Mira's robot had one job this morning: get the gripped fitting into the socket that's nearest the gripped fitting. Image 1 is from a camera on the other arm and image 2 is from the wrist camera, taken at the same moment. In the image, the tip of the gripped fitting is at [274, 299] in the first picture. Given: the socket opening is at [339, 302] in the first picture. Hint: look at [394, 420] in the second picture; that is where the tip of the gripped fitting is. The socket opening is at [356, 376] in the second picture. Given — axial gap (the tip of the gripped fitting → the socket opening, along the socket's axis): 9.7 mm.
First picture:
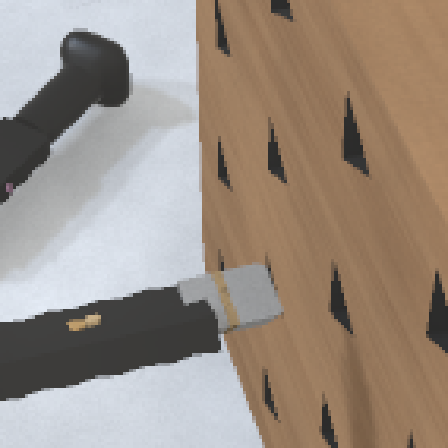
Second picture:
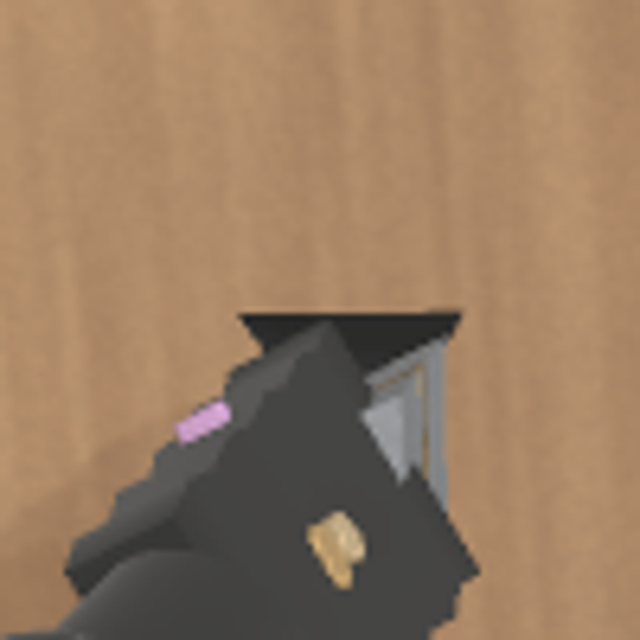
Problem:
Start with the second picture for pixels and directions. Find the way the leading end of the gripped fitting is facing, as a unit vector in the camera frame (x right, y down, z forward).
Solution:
[-0.01, -0.30, 0.95]

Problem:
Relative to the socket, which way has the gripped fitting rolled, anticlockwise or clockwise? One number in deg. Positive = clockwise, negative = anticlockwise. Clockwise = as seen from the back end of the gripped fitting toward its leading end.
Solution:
-27

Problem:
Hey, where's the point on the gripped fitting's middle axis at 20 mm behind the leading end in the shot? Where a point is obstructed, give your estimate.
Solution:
[311, 533]

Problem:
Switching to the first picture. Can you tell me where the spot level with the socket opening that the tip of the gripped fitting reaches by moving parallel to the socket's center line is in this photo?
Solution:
[340, 284]

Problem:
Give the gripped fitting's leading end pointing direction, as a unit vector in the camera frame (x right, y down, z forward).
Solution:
[0.97, -0.23, 0.11]

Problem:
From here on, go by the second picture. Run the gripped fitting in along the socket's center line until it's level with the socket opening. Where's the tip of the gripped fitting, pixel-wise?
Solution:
[429, 373]

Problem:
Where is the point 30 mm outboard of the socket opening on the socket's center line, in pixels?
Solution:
[226, 539]

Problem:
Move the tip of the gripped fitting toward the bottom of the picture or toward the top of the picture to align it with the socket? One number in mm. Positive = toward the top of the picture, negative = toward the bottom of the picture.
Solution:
-0.2

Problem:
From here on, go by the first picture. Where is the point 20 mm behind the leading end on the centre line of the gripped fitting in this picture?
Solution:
[134, 331]

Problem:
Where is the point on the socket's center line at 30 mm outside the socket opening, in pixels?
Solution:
[134, 349]

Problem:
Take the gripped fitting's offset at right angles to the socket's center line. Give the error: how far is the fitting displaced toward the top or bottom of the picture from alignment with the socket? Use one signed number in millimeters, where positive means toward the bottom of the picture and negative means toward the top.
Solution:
-2.5 mm

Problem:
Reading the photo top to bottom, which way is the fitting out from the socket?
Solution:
Toward the top
